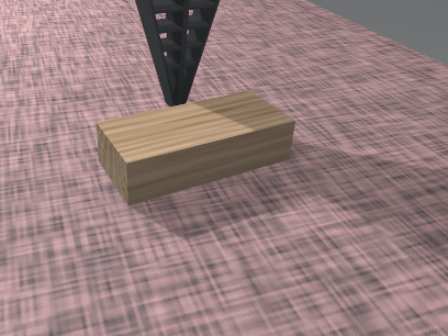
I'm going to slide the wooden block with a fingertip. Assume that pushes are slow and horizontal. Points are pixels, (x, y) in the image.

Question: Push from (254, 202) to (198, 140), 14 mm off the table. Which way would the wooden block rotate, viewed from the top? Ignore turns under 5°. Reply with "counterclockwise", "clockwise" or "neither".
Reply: neither
